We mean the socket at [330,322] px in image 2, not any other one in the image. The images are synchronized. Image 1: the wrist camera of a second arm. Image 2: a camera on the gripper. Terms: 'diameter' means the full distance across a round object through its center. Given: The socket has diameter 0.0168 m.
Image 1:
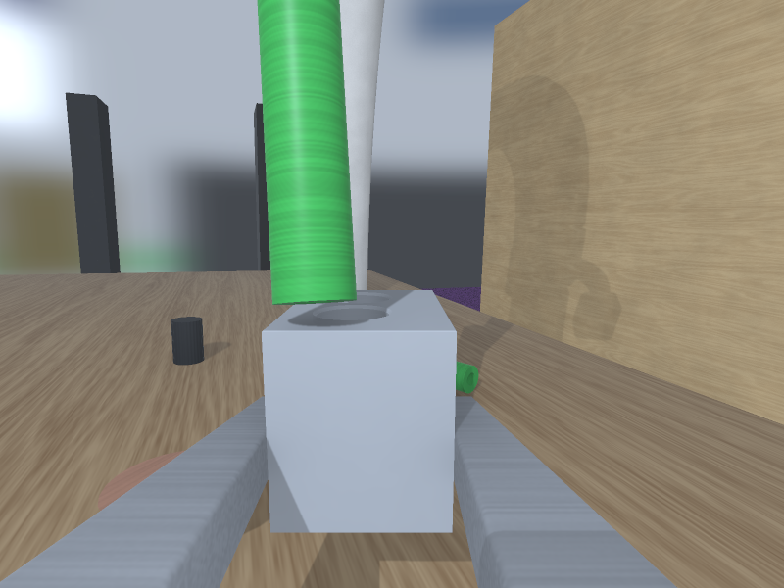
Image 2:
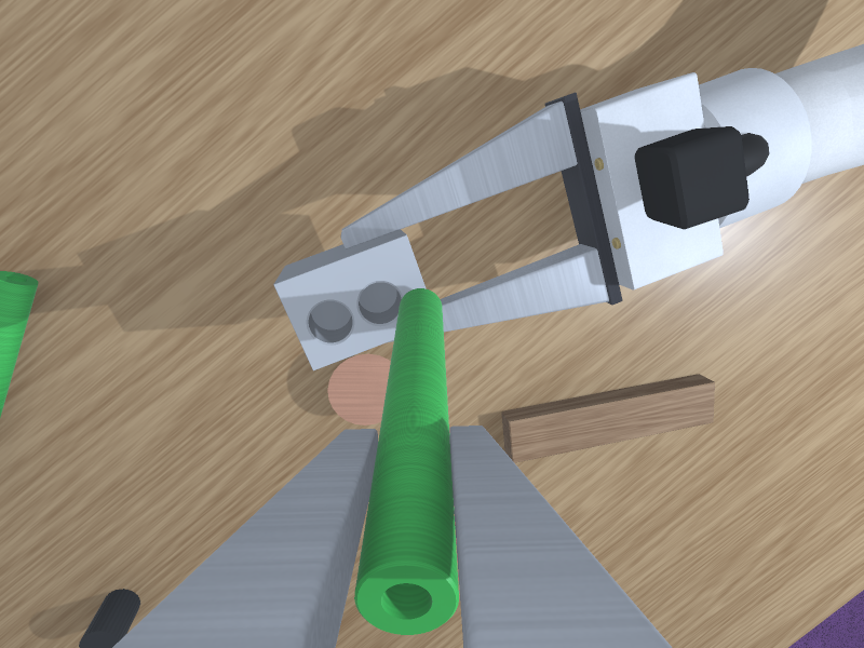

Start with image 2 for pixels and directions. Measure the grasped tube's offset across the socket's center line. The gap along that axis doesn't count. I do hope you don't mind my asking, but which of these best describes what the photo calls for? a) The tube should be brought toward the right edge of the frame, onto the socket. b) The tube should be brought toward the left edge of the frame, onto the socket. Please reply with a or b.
b

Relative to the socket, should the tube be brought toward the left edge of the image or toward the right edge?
It should be brought toward the left edge.

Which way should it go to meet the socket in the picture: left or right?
Left

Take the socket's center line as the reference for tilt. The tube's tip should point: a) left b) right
a

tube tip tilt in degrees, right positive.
11

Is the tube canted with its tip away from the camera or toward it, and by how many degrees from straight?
Tip toward the camera, 5°
